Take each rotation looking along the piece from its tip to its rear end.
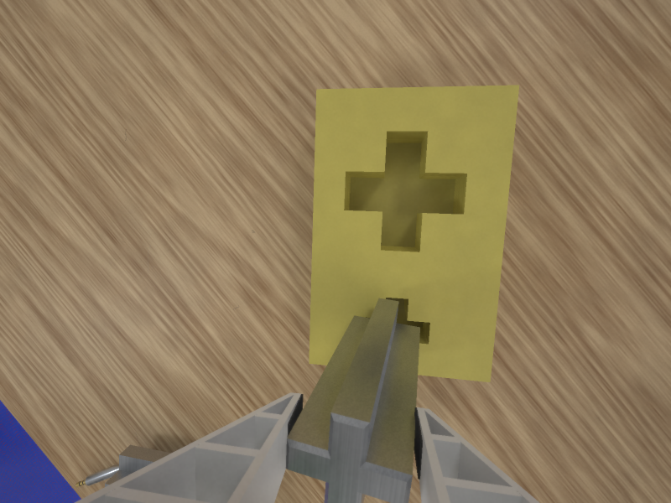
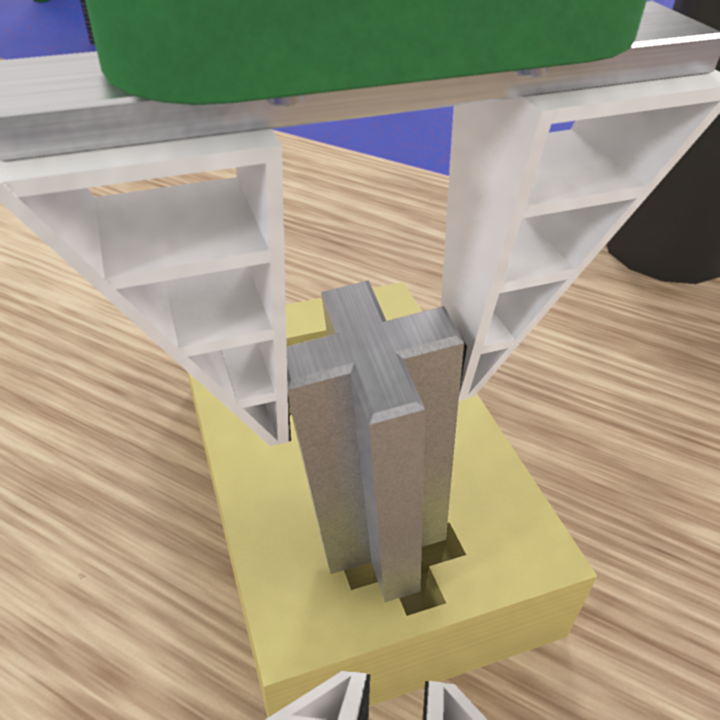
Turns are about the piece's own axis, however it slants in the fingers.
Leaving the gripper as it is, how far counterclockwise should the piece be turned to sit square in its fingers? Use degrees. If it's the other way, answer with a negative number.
-3
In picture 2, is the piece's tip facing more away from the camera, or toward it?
Away
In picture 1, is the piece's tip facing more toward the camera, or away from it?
Away
